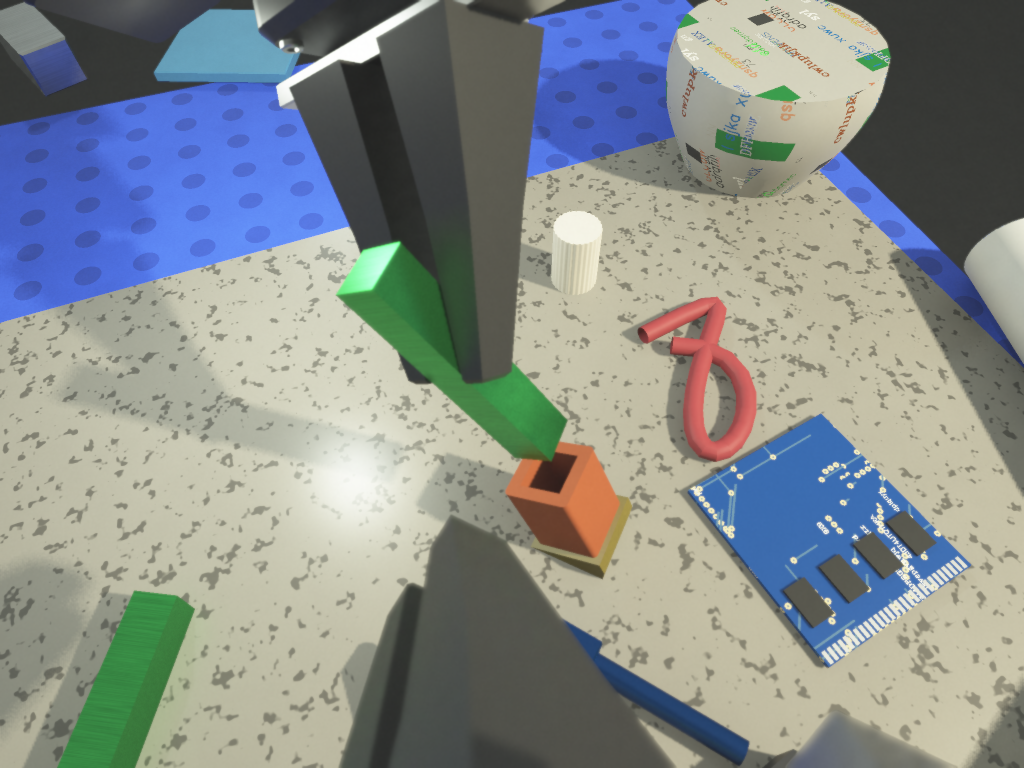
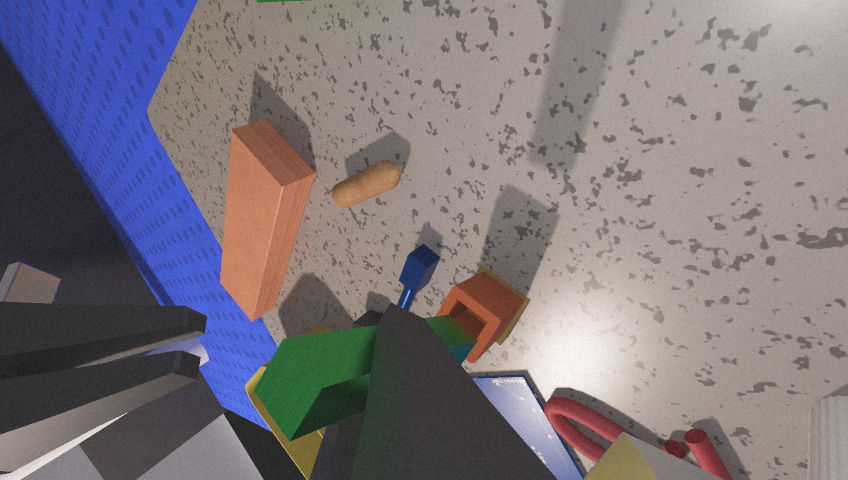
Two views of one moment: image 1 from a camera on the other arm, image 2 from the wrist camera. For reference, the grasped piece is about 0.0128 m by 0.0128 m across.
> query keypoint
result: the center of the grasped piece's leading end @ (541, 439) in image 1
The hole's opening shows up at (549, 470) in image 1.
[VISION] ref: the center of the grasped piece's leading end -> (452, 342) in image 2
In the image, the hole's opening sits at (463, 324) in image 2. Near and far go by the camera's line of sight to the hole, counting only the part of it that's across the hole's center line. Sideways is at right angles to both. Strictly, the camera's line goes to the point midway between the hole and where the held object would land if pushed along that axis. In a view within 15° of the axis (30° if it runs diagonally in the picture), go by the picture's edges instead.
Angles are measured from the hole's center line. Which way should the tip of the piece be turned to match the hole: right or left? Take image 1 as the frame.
Left
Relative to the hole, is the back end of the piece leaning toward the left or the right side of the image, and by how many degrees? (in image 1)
Toward the left side, 12 degrees
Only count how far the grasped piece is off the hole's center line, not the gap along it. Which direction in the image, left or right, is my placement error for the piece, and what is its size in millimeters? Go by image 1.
Right, 2.5 mm
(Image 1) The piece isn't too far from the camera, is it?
Yes, it is.
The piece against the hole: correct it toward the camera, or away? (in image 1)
toward the camera
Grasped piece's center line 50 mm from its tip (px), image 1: (425, 325)
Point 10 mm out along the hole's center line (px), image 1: (536, 449)
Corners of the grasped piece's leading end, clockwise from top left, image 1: (531, 419), (567, 420), (551, 461), (515, 458)
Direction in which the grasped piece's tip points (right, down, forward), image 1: [0.55, 0.57, 0.61]
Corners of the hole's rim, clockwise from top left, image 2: (457, 299), (487, 322), (469, 350), (440, 327)
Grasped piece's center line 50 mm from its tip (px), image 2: (353, 370)
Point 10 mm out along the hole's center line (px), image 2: (451, 333)
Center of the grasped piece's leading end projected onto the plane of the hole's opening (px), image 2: (467, 331)
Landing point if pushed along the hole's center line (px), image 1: (555, 464)
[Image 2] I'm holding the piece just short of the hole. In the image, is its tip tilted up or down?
Down
